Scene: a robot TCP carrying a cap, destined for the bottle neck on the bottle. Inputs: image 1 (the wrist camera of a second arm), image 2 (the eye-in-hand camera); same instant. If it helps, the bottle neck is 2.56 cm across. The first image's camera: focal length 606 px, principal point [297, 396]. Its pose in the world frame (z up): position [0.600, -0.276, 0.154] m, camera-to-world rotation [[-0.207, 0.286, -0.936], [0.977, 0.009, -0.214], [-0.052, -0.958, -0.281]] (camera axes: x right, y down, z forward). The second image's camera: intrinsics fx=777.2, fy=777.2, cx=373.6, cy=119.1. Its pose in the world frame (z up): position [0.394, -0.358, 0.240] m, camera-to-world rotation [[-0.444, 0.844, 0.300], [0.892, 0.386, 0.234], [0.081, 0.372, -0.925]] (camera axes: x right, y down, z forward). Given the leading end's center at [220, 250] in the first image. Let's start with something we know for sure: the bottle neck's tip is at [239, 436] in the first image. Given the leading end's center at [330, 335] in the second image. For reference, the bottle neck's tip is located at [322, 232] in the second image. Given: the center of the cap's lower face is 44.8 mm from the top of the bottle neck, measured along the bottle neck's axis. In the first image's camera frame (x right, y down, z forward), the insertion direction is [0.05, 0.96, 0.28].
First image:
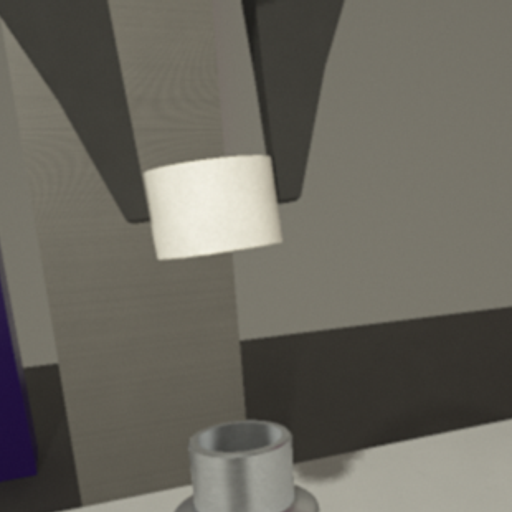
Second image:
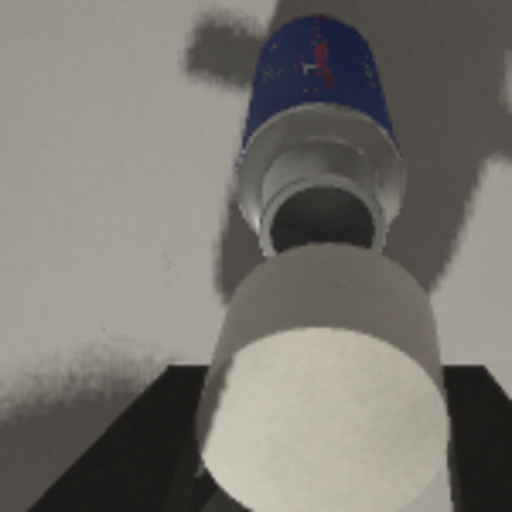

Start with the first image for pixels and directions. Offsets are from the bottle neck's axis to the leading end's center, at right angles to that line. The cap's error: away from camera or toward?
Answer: Away from the camera.
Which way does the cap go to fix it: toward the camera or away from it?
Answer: Toward the camera, 9.2 mm.
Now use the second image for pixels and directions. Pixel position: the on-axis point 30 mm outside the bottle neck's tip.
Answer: [326, 324]
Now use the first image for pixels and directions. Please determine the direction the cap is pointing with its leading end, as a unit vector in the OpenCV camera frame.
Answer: [0.14, 0.95, 0.28]
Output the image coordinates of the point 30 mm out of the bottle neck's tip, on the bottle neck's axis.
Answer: [229, 316]
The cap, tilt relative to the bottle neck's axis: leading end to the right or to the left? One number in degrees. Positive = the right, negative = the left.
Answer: 5
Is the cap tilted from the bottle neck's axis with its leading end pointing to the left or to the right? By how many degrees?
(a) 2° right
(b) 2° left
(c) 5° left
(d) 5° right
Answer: d
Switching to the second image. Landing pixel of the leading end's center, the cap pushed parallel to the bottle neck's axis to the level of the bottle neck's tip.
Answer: [324, 191]
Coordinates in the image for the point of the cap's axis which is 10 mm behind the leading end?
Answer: [326, 382]
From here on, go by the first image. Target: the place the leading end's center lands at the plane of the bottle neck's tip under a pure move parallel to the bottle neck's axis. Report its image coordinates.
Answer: [235, 425]
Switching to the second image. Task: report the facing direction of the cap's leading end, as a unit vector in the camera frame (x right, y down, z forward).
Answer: [0.00, -0.36, 0.93]
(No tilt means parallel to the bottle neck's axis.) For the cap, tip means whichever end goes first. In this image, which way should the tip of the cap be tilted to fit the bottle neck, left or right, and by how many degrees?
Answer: Left, 5 degrees
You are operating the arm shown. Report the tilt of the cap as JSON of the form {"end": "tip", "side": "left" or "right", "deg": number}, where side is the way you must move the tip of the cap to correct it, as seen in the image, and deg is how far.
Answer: {"end": "tip", "side": "left", "deg": 5}
